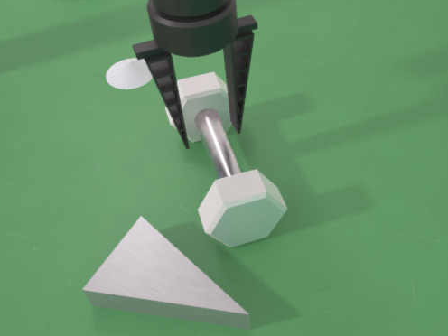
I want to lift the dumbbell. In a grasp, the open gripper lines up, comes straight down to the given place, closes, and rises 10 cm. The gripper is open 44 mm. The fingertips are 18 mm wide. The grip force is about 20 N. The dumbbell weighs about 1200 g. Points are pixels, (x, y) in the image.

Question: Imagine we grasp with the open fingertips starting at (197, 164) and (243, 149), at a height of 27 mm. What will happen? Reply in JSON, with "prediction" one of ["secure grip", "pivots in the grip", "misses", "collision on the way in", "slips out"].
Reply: {"prediction": "secure grip"}
